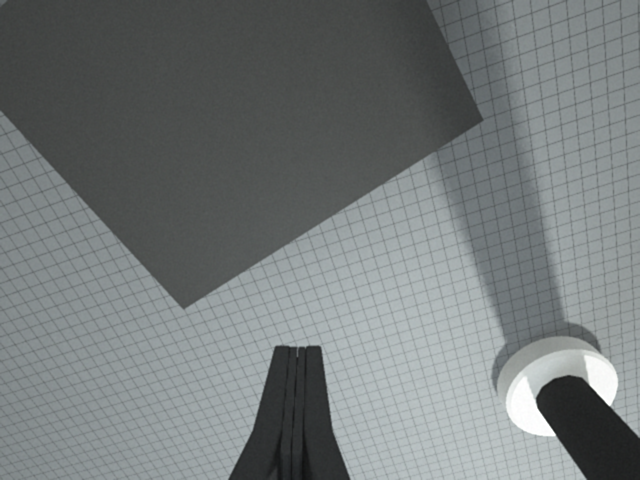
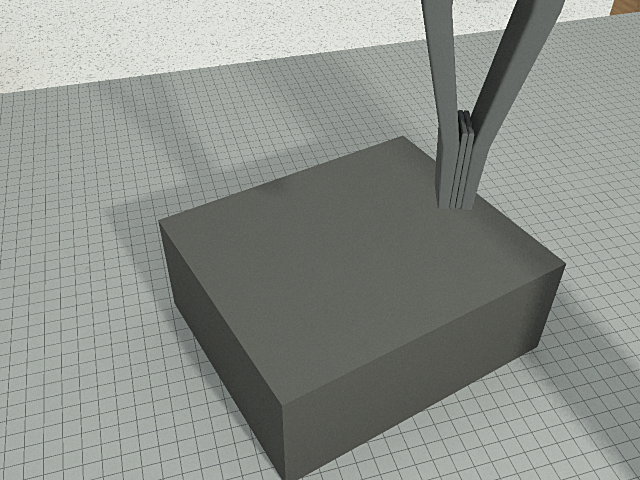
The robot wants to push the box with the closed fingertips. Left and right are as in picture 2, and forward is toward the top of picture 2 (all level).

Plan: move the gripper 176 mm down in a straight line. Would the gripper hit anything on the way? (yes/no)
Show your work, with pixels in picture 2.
Path of the gripper's tip: (452, 195) to (410, 436)
Height above the table: 169 mm to -7 mm
After 95 mm, a finger hits the box at (421, 336).
Answer: yes
